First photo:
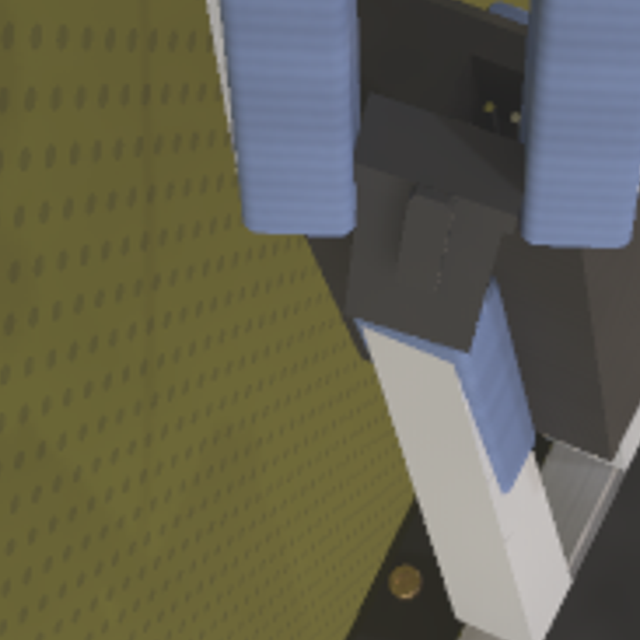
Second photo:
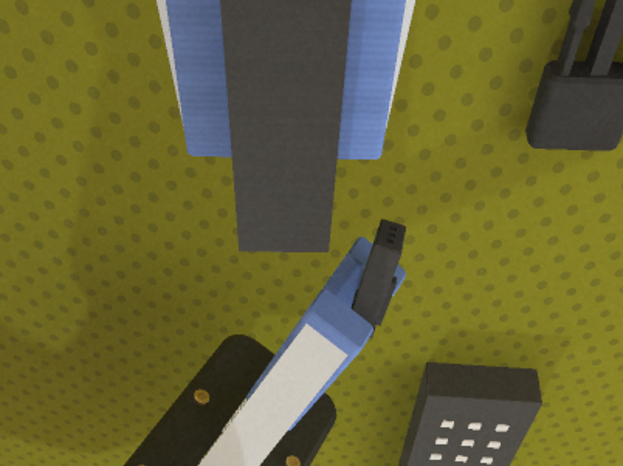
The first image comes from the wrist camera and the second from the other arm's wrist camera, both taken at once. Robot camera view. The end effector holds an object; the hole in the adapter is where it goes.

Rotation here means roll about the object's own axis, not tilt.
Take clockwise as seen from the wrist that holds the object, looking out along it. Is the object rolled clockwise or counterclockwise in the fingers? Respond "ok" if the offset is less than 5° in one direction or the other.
Clockwise
